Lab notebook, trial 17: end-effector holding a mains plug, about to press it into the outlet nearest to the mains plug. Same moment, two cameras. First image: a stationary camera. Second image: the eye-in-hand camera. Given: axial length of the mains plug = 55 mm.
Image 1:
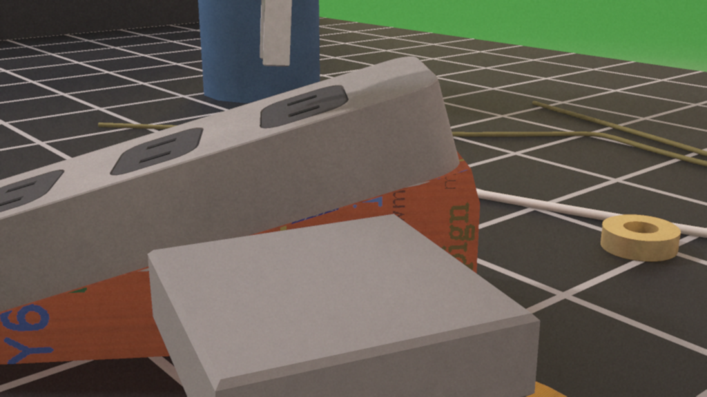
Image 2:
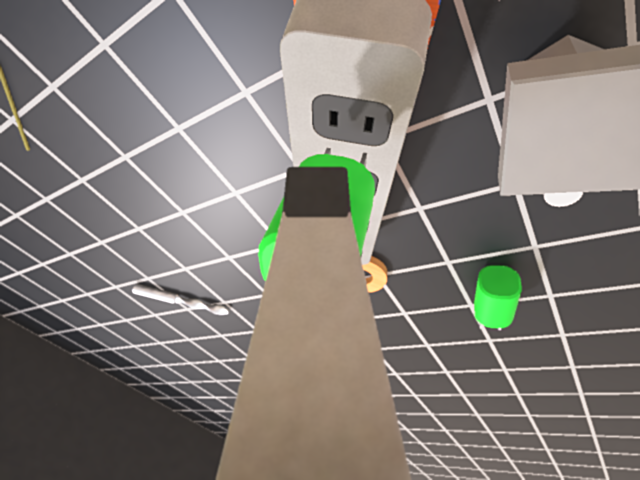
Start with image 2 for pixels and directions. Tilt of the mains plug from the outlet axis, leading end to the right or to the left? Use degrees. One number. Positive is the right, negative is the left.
4

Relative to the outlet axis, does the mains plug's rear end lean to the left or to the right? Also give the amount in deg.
Left, 4°
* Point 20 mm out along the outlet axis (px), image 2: (340, 167)
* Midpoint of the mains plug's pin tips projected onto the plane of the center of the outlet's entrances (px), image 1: (289, 110)

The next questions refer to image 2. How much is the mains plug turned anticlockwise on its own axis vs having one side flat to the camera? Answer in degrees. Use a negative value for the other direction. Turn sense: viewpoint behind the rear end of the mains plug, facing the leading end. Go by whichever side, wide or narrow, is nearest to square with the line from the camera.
14
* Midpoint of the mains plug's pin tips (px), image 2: (346, 157)
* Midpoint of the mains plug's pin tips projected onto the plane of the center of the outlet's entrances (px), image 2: (353, 129)

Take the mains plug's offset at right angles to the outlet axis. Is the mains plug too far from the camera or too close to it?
Too far from the camera, by 3.4 mm.

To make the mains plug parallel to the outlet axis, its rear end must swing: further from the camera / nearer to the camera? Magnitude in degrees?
Further, 20°

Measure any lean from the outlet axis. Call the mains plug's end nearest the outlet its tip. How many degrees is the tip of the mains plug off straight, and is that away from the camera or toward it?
20°, away from the camera
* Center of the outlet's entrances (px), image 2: (351, 121)

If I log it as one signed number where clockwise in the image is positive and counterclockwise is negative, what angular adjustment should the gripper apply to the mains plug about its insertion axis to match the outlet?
4°
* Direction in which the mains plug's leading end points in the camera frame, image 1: [-0.06, 0.96, 0.28]
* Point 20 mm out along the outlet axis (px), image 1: (278, 29)
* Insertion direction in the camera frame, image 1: [0.28, 0.90, 0.34]
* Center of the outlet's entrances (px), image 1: (302, 105)
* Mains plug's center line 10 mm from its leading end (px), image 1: (275, 21)
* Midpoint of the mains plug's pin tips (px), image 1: (274, 62)

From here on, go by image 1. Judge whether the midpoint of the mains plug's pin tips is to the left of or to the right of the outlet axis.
Left

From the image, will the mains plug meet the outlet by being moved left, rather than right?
No
